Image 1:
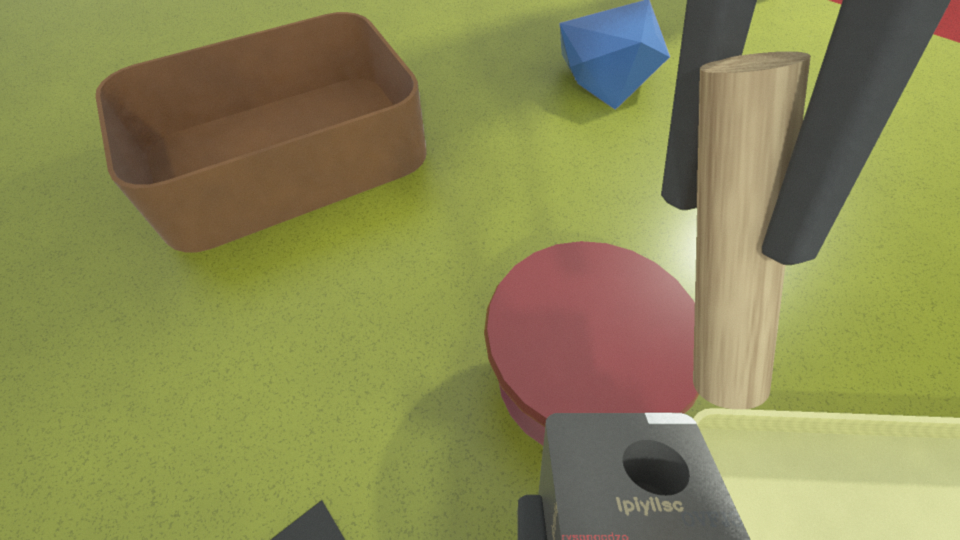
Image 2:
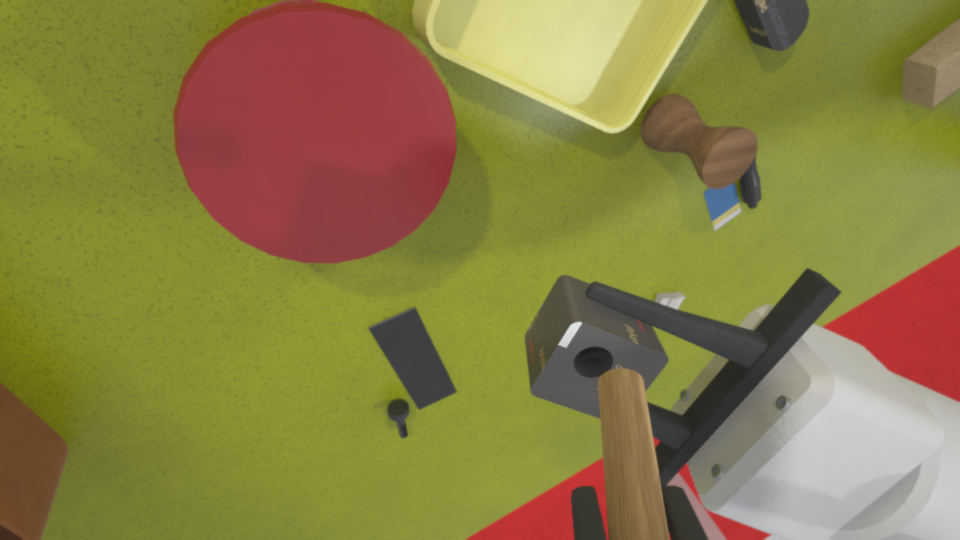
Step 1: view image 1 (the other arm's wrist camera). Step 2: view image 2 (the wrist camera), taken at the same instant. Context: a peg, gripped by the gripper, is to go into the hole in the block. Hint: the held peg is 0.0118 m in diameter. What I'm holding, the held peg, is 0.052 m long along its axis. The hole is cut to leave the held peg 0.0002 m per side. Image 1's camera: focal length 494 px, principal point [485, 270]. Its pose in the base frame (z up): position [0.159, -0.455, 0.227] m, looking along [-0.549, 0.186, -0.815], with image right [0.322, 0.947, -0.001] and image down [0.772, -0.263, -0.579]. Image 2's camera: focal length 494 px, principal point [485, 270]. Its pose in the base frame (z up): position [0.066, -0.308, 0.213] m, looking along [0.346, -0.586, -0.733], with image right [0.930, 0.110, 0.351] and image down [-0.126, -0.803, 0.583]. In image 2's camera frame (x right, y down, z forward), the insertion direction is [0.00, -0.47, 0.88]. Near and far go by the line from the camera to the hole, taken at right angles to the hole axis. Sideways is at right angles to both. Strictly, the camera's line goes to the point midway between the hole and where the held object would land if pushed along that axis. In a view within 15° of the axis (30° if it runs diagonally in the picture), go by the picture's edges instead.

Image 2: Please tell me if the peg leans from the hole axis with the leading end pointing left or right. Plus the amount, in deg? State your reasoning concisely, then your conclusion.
Leading end at [620, 383]
30 mm back along its center line: [633, 490]
If it were straight, that would be at [654, 478]
The difference has a component of 23.8 px left
At about 4.73 px/mm, that's 23.8 / 4.73 = 5.0 mm
Its tail end leans asin(5.0 / 30) = 10° that way, so its leading end points right
=> 10 deg right
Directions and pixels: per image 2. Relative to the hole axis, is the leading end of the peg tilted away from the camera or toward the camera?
Toward
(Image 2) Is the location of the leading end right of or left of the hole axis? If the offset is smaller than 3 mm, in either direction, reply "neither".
Right
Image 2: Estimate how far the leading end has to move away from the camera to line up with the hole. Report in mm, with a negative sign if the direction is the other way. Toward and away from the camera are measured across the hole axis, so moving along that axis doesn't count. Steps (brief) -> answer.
Image 2: leading end at [620, 383], hole at [593, 362]
Image 1: leading end at [730, 384], hole at [655, 466]
Let g be the gap along the axis, d the offset away from image 2's camera, and s the offset to the right in image 2
s ≈ 5.6 mm
In image 2 it looks 7.0 mm out along the axis: 0.65 g + 0.76 d - 0.02 s = 7.0
In image 1 it looks 17.4 mm out along the axis: 0.65 g - 0.73 d - 0.23 s = 17.4
Solving: g = 20.0 mm, d = -7.8 mm
=> 7.8
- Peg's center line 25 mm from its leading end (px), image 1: [739, 256]
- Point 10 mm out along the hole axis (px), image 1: [666, 430]
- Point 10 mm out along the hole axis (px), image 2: [599, 384]
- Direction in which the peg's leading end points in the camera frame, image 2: [0.13, -0.60, 0.79]
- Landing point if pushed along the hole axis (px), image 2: [604, 338]
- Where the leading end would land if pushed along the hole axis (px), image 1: [702, 460]
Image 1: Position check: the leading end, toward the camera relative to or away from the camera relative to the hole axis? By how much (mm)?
6.1 mm away
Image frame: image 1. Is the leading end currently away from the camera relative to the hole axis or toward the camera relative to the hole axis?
Away
